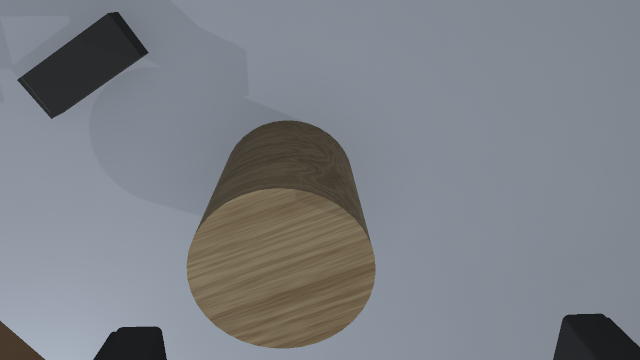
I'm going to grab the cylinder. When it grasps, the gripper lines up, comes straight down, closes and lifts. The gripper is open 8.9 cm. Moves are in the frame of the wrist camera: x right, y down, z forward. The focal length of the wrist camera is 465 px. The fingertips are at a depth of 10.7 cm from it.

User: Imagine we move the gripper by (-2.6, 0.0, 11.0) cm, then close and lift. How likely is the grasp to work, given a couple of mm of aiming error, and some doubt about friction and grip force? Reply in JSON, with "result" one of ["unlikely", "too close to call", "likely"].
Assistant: {"result": "too close to call"}

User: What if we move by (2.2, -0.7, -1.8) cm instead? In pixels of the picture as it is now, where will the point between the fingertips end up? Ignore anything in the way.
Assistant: (485, 359)
